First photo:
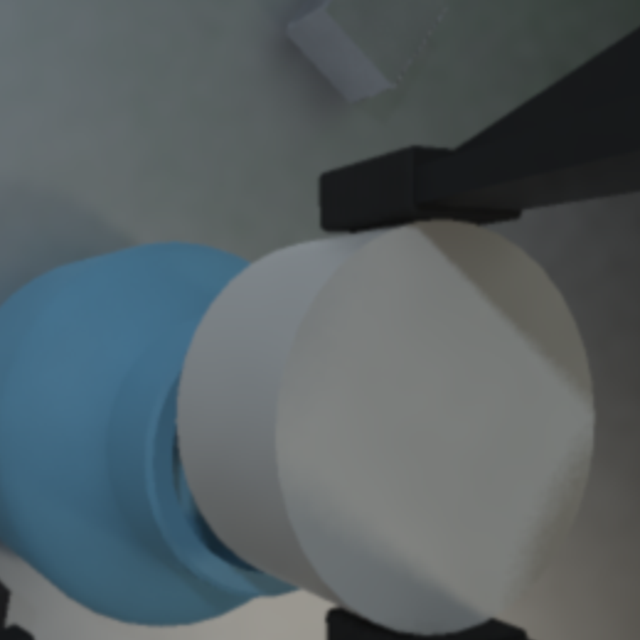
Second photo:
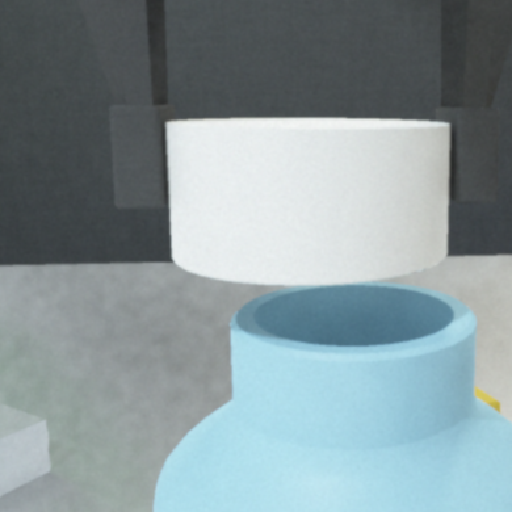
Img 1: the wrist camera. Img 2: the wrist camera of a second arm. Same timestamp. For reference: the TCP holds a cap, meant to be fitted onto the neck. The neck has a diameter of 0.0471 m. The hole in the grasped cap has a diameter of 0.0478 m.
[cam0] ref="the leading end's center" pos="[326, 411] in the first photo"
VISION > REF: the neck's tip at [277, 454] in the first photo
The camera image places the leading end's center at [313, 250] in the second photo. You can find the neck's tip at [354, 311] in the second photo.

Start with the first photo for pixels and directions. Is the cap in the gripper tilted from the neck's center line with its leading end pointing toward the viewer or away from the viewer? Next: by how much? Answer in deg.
0°

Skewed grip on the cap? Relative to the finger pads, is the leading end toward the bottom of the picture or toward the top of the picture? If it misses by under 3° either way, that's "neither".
neither

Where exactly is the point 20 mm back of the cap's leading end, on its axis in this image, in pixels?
[425, 423]

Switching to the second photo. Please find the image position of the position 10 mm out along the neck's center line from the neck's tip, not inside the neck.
[354, 261]

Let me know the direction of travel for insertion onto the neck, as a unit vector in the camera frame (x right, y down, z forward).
[-0.01, 0.98, 0.18]

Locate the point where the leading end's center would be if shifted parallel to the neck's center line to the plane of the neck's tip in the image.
[313, 312]

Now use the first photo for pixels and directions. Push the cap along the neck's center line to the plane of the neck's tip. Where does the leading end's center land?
[278, 405]
